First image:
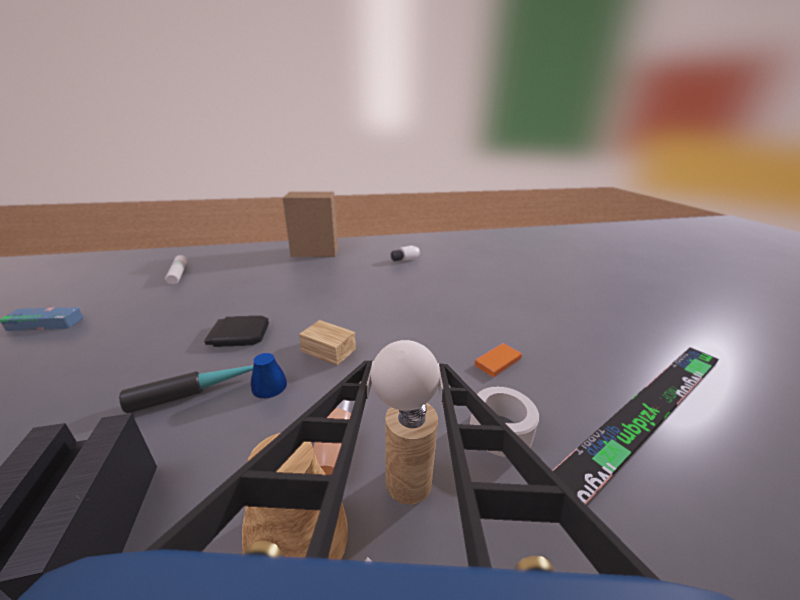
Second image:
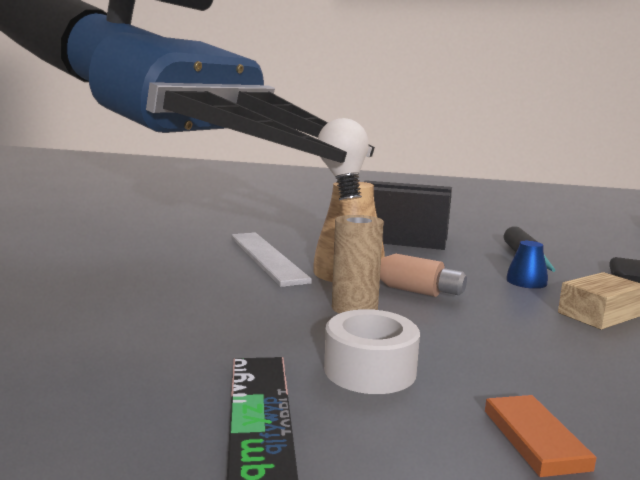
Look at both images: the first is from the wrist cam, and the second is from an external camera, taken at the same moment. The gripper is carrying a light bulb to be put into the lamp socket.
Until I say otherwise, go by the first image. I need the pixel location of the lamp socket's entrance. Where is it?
(411, 417)

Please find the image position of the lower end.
(413, 410)

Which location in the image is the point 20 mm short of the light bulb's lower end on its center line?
(407, 384)

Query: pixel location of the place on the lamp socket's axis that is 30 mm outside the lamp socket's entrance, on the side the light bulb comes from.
(414, 364)

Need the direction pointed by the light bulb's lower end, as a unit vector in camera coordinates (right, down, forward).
[0.14, 0.70, 0.70]

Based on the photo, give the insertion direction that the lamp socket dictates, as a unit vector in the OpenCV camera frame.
[-0.02, 0.88, 0.47]

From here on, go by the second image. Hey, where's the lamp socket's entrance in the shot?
(359, 220)

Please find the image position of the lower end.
(350, 199)

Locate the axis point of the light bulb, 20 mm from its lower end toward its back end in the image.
(344, 158)

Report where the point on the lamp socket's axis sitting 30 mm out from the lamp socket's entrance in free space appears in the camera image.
(362, 158)

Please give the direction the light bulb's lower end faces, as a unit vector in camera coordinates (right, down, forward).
[0.14, 0.99, -0.01]

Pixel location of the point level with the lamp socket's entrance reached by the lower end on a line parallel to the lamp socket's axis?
(349, 218)

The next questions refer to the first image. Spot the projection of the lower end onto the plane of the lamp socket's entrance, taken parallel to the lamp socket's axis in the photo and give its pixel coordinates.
(412, 426)

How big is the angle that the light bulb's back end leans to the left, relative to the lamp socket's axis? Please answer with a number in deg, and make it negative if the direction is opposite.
7.7

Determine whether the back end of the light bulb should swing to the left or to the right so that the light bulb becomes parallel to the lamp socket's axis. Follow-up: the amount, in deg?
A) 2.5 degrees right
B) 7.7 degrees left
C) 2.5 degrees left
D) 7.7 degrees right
D

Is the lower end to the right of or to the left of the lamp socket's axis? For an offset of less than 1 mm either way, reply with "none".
none

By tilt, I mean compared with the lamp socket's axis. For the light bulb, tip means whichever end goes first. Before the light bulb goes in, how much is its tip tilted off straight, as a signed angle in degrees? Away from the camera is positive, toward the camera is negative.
+17.0°

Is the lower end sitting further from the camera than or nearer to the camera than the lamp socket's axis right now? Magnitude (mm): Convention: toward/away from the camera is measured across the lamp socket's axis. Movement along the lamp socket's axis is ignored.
5.2 mm nearer

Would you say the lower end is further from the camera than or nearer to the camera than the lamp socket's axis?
nearer

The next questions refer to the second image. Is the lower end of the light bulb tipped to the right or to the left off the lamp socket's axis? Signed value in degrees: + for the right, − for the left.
10.8

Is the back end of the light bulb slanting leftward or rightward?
It slants leftward.

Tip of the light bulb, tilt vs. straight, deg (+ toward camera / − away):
15.2°

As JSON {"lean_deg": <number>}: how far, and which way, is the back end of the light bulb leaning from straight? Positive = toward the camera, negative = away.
{"lean_deg": -15.2}
